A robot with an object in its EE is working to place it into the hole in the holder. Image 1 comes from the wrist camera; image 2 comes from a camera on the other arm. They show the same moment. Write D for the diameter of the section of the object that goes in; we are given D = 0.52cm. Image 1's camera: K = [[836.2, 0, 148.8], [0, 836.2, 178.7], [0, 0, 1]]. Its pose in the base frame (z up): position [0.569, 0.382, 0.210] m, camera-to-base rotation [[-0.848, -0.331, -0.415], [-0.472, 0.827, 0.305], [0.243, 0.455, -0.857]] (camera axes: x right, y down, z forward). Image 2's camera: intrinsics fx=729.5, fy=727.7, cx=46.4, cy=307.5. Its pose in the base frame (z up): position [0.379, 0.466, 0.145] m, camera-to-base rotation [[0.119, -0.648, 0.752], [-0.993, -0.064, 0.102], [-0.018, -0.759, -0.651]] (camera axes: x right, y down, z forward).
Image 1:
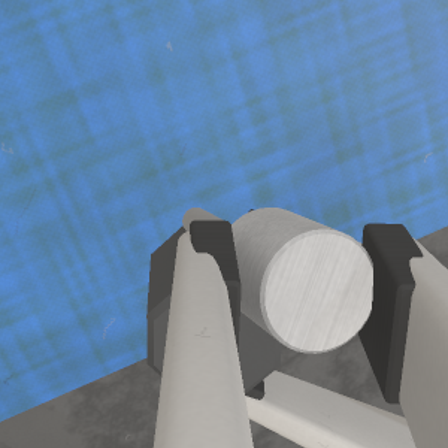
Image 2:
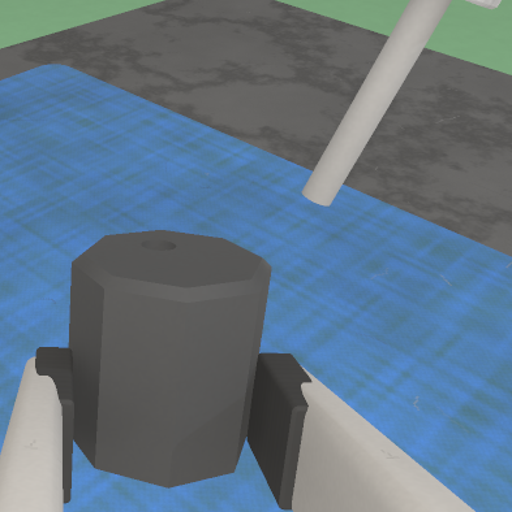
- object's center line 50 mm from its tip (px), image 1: [307, 285]
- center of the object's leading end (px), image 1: [195, 220]
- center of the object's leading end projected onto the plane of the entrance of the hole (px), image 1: [194, 209]
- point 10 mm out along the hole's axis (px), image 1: [189, 366]
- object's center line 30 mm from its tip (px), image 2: [416, 24]
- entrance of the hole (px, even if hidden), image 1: [189, 341]

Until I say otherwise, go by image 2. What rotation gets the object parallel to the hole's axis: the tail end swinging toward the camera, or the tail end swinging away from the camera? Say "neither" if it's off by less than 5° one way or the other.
away

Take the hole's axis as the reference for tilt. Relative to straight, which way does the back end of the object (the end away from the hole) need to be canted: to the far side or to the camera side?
Far side

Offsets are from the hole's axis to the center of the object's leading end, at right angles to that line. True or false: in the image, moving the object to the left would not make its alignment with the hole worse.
True

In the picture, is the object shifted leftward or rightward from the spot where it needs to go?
It's shifted rightward.

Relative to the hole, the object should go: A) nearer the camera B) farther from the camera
A

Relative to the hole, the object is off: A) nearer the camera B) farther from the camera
B
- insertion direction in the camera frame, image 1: [0.03, -0.33, 0.94]
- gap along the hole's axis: 5.7 mm
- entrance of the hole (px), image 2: [158, 245]
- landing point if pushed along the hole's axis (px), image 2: [310, 229]
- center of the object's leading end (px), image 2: [315, 198]

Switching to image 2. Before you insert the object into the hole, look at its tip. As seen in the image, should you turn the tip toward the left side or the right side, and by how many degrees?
The right side, 19.0 degrees

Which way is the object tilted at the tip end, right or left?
Left
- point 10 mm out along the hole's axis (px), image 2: [163, 184]
